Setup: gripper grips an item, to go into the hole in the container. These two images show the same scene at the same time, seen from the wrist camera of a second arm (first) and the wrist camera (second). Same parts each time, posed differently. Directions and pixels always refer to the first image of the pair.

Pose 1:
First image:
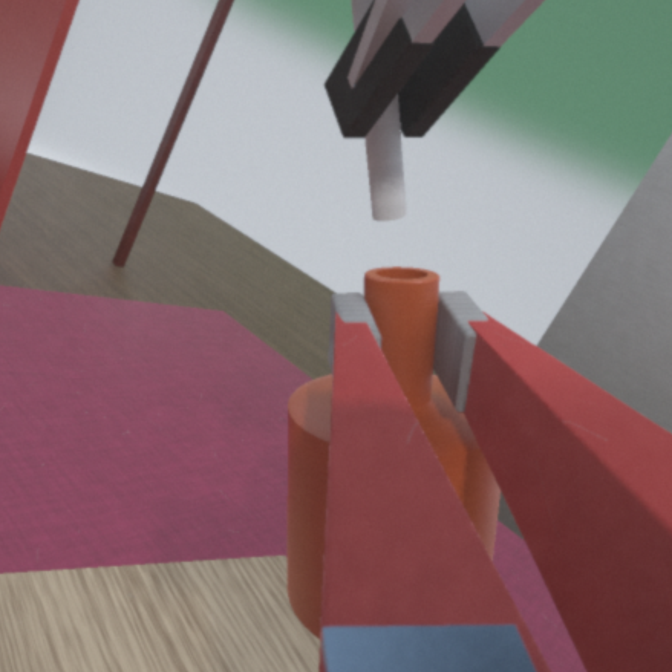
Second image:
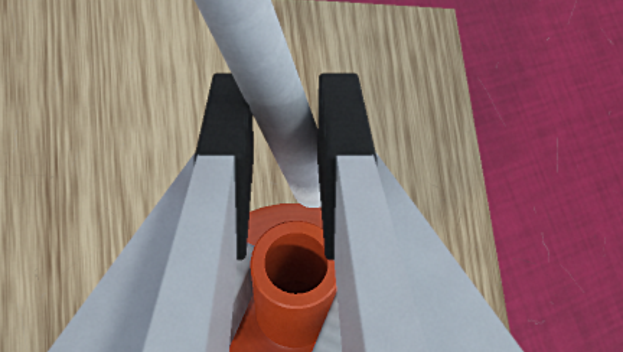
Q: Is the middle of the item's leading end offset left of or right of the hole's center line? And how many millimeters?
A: Left, 4 mm
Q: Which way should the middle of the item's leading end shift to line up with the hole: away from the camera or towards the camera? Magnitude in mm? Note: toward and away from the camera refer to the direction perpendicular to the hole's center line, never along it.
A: Towards, 10 mm
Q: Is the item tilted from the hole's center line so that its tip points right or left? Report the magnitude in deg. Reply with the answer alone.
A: Right, 7°
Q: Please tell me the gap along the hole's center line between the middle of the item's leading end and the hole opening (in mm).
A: 12 mm

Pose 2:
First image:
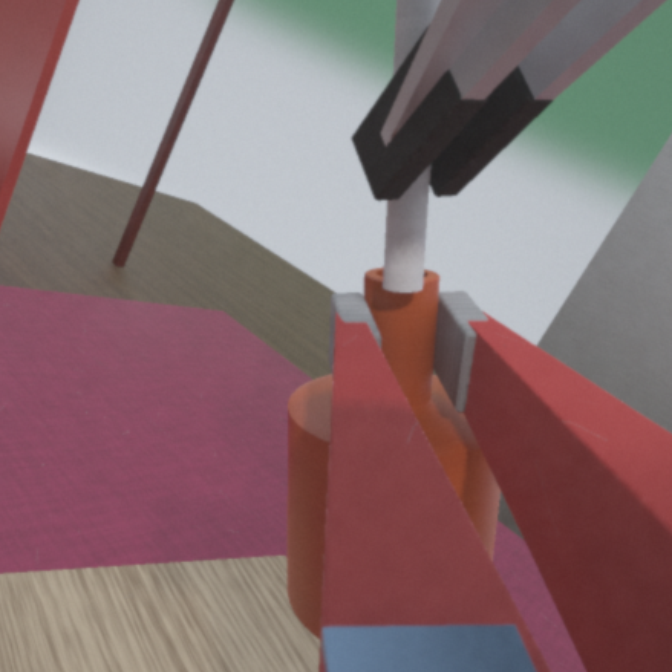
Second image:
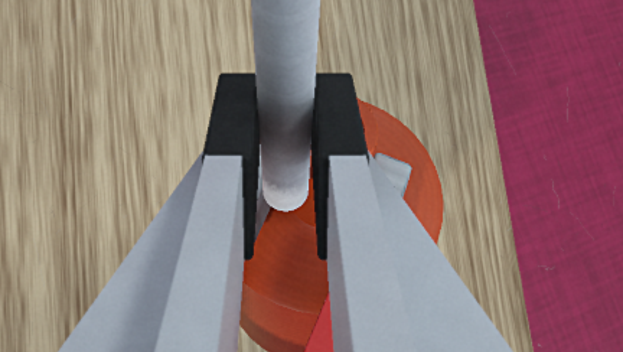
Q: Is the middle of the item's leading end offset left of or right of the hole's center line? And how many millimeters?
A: 0 mm
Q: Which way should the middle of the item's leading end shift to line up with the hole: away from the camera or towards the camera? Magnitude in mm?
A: Away, 15 mm
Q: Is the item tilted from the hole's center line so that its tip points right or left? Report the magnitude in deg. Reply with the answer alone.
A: 0°
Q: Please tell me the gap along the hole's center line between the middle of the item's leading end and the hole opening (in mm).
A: 0 mm

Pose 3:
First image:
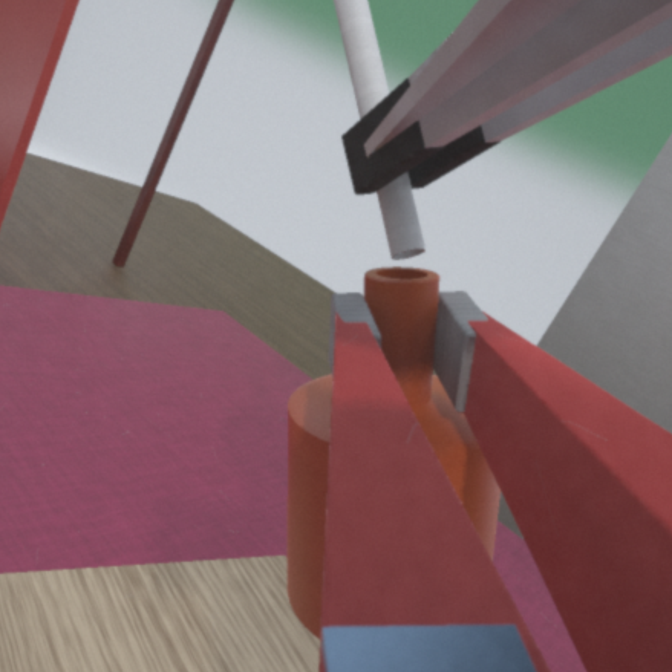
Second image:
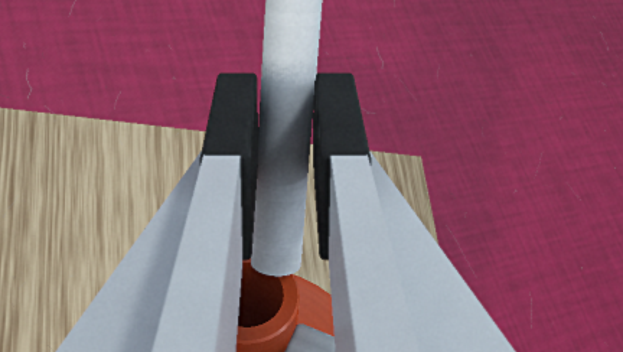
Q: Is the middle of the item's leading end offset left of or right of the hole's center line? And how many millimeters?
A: Right, 1 mm
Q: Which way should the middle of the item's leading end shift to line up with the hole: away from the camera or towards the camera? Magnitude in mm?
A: Towards, 6 mm
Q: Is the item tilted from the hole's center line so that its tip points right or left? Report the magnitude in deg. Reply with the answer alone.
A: Right, 15°
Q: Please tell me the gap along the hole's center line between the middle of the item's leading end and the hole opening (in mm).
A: 4 mm

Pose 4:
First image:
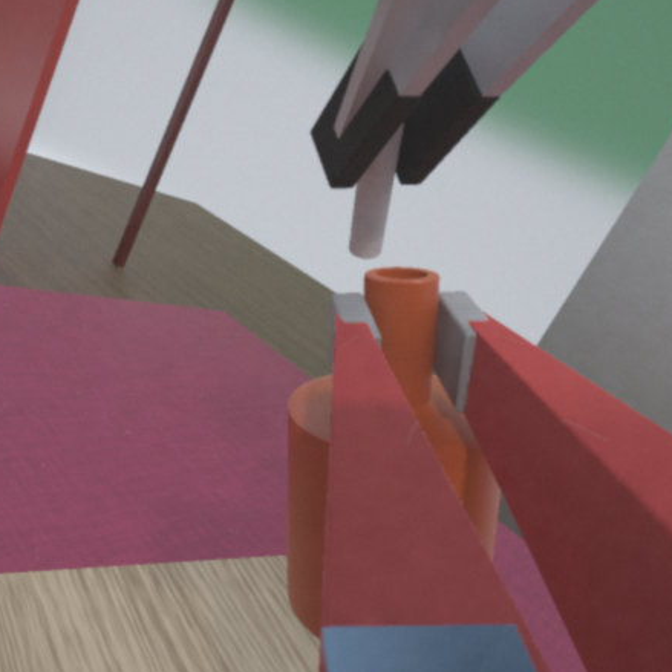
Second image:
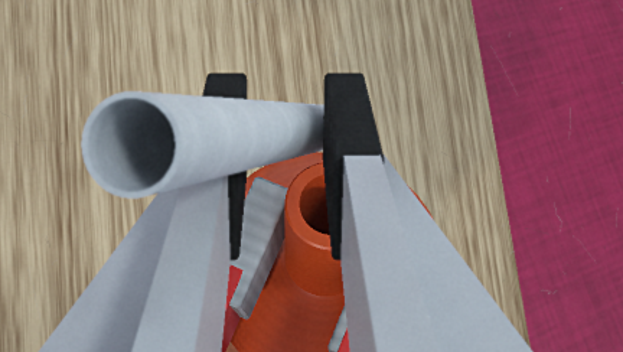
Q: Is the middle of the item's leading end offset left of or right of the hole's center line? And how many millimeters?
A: Left, 9 mm
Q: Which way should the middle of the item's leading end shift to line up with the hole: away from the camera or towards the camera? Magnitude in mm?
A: Towards, 11 mm
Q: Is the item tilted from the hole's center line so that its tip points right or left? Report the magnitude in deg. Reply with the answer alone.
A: Left, 6°
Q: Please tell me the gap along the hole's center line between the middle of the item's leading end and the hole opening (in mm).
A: 4 mm

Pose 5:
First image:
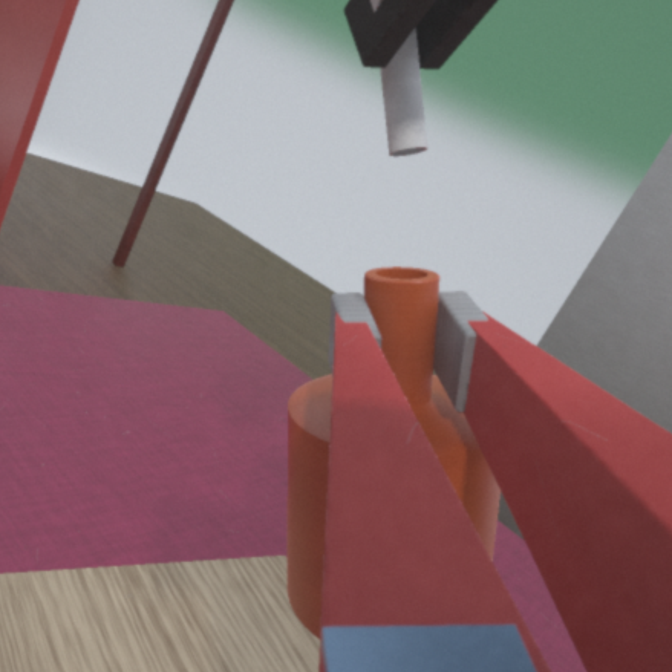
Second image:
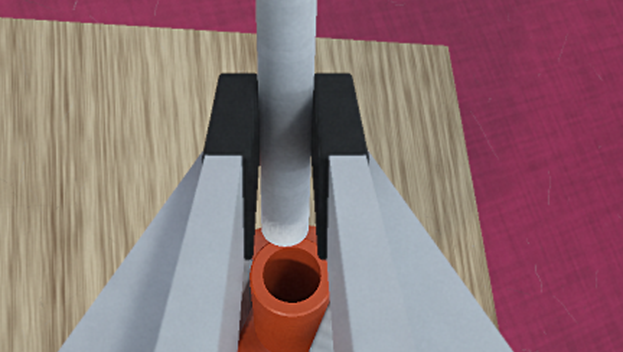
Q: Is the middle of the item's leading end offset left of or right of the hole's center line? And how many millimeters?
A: 0 mm
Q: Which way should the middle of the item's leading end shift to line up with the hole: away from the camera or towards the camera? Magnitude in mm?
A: Away, 2 mm
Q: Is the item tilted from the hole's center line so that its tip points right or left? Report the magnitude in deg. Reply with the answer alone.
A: Right, 9°
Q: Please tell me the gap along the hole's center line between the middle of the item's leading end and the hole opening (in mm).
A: 28 mm
